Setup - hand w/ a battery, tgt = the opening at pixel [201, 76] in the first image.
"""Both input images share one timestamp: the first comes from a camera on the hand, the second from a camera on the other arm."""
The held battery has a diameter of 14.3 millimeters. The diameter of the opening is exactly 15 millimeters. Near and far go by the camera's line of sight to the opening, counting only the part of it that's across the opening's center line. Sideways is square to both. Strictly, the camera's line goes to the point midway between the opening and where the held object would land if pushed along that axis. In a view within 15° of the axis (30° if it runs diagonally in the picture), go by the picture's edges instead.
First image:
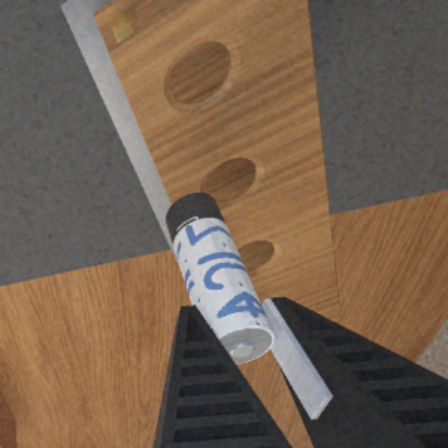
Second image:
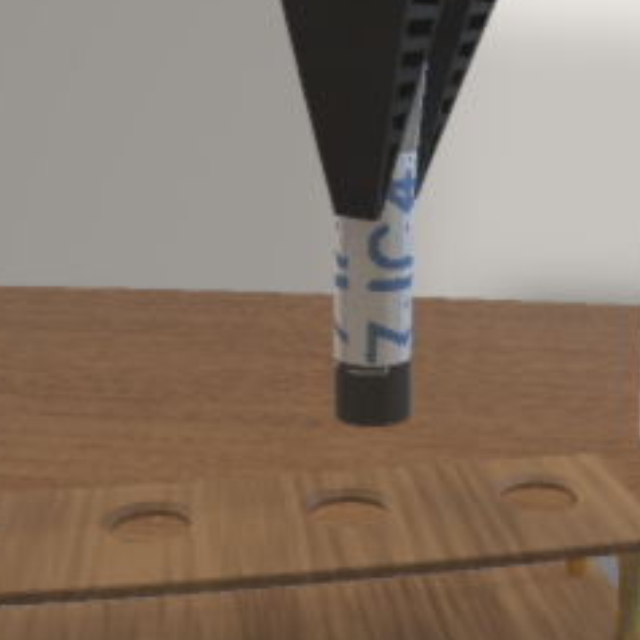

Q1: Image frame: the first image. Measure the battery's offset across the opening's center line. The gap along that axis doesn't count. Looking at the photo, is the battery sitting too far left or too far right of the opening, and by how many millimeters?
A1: Too far left, 16.7 mm
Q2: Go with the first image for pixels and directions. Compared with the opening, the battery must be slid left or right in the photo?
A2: Right
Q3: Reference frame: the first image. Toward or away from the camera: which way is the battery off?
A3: Away from the camera
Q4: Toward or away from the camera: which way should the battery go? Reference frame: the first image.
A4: Toward the camera
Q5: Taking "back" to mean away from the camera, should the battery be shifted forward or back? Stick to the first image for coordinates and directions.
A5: forward
